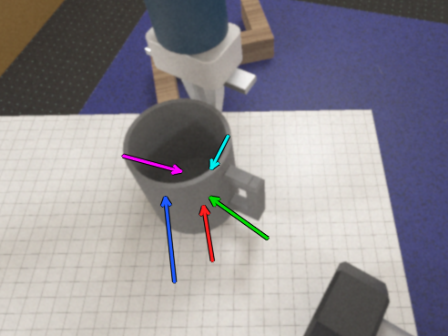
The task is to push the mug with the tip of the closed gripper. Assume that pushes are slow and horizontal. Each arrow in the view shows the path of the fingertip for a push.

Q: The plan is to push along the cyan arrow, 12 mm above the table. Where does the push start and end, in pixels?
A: From (228, 136) to (211, 168)

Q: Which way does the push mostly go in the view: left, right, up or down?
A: down

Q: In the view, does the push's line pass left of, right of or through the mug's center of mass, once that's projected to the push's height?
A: Through it

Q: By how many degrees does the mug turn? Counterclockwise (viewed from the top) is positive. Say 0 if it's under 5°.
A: 0
